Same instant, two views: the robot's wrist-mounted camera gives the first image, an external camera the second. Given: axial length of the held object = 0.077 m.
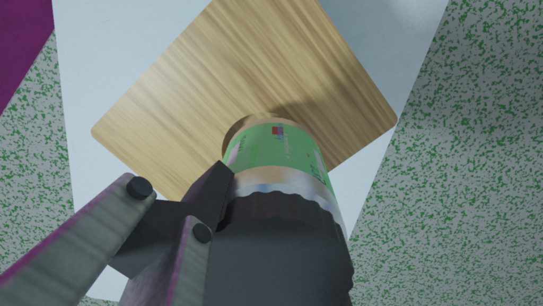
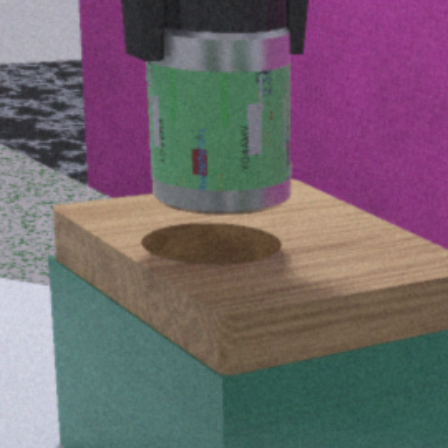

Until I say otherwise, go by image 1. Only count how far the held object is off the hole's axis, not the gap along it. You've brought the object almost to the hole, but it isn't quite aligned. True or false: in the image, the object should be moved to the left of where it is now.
True
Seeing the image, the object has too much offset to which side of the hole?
The right
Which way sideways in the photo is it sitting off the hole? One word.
right
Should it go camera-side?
No.
